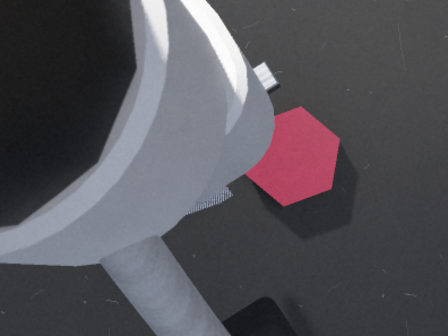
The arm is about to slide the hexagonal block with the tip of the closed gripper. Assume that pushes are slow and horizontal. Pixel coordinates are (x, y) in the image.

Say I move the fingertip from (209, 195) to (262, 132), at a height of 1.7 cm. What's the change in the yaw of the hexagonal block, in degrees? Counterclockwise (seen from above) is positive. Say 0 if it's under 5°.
-19
